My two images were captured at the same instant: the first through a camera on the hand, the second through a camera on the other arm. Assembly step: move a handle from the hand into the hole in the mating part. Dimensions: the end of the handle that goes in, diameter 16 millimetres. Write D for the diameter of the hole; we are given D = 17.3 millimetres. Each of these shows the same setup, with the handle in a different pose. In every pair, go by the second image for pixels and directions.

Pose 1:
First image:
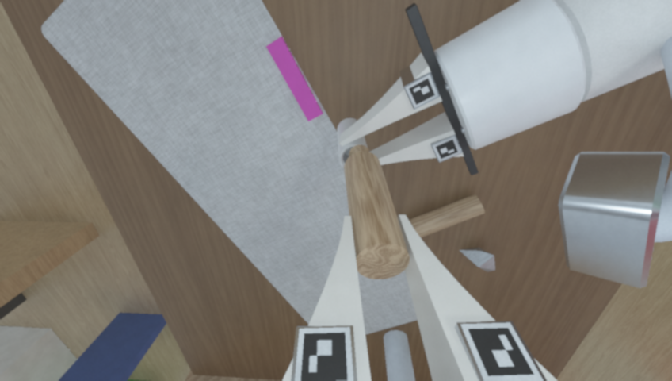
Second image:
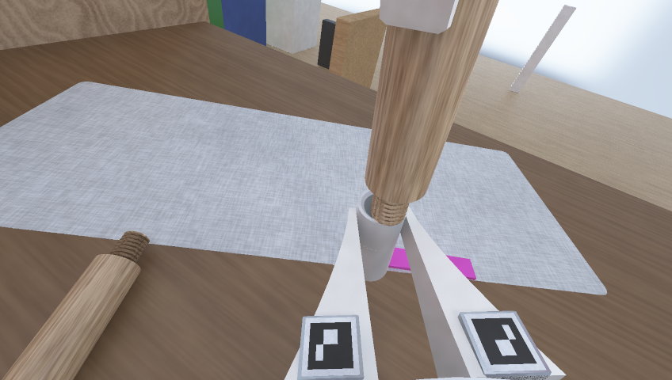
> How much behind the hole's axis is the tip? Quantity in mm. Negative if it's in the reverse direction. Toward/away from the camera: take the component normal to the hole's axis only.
-4
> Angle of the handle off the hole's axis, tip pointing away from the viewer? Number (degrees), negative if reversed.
0
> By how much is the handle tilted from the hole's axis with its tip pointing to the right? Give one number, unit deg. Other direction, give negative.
0
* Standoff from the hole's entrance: 0 mm

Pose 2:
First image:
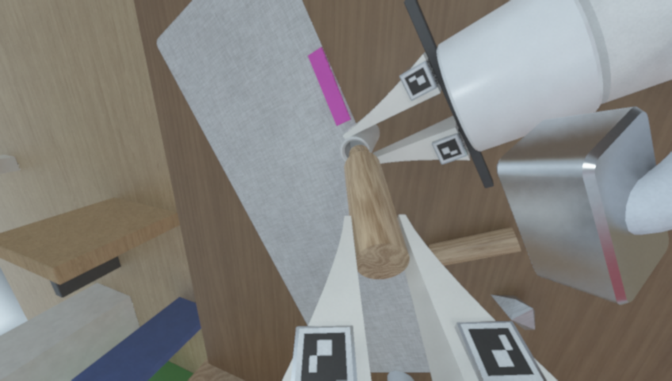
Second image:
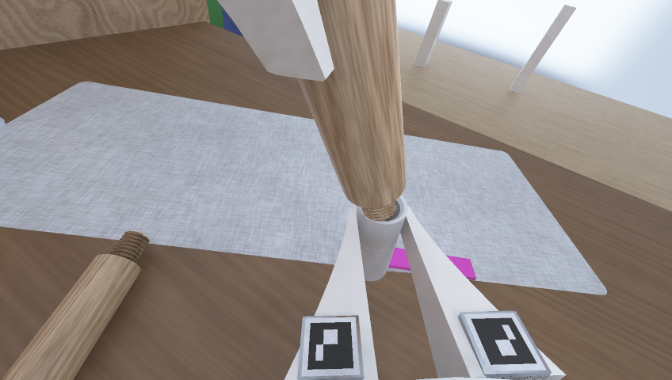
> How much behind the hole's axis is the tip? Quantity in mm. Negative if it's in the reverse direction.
-4
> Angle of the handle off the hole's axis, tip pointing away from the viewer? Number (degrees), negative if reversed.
+15
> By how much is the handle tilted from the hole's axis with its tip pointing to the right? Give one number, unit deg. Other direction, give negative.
+12
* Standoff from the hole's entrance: 2 mm

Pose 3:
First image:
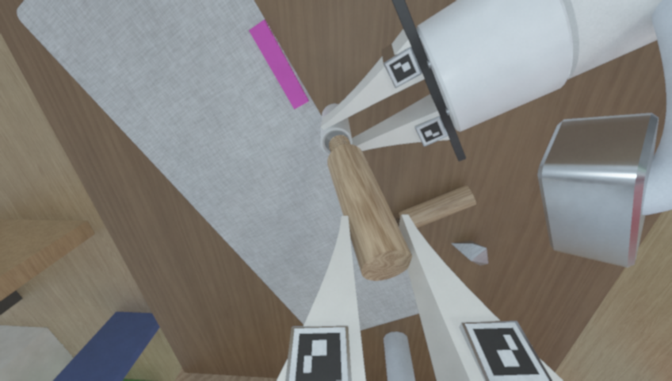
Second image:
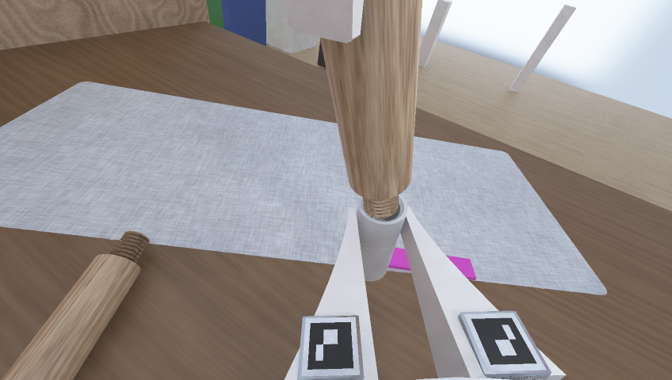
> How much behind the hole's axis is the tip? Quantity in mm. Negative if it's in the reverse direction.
-2
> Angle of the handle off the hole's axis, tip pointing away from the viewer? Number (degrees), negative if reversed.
+8
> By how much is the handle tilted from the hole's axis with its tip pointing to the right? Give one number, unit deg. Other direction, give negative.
+9
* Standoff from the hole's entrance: 2 mm
